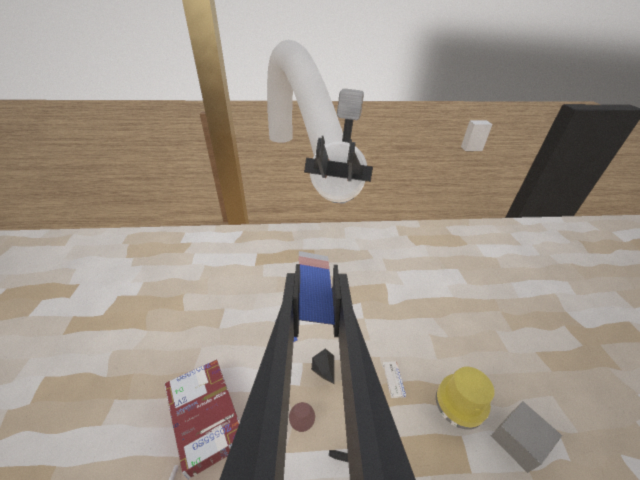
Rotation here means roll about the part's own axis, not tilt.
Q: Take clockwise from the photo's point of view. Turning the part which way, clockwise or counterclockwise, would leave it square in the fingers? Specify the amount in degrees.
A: Counterclockwise, 15°
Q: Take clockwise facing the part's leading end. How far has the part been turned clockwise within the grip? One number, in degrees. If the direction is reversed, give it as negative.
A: -15
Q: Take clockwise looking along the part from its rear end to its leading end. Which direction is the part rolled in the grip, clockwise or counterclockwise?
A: Clockwise
